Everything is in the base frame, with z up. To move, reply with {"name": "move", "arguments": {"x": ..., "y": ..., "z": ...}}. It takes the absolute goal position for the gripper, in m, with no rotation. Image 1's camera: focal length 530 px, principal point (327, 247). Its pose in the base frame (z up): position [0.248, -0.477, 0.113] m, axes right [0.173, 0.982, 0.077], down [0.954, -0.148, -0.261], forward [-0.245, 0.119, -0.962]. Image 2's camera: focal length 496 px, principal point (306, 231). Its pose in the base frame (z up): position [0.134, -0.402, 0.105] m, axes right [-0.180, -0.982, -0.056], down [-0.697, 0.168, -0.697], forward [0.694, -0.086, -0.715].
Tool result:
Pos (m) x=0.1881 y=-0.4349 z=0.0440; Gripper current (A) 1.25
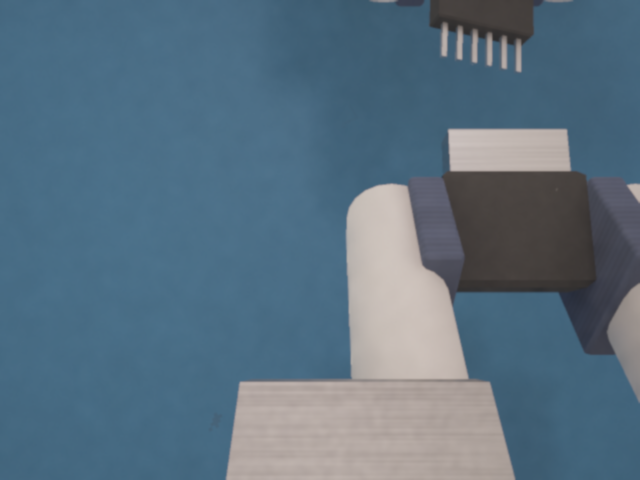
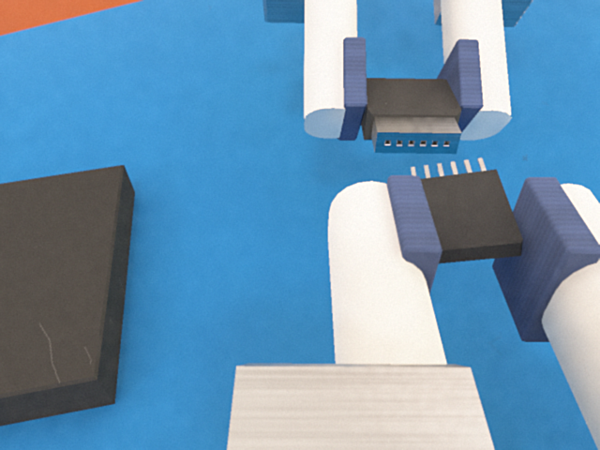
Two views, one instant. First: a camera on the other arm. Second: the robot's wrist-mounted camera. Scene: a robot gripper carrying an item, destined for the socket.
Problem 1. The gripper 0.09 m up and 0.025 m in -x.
{"name": "move", "arguments": {"x": 0.1631, "y": -0.4349, "z": 0.1340}}
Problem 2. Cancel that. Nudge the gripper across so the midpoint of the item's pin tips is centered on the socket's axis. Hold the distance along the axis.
{"name": "move", "arguments": {"x": 0.1886, "y": -0.4315, "z": 0.0422}}
